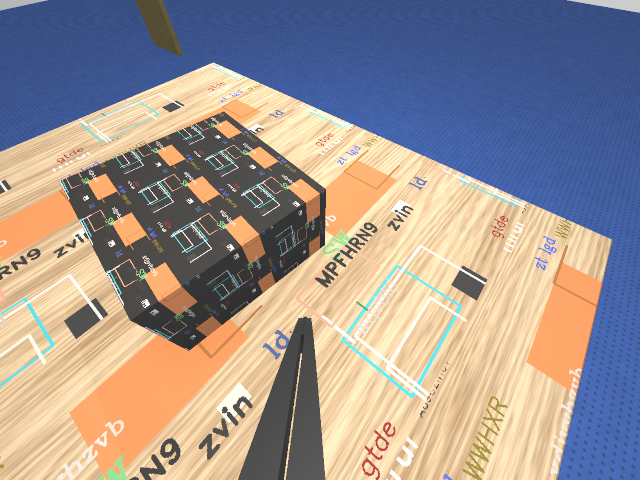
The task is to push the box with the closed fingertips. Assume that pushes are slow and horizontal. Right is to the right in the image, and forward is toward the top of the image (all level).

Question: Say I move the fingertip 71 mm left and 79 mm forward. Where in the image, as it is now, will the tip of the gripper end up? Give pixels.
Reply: (217, 222)

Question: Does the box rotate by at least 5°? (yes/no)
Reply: no
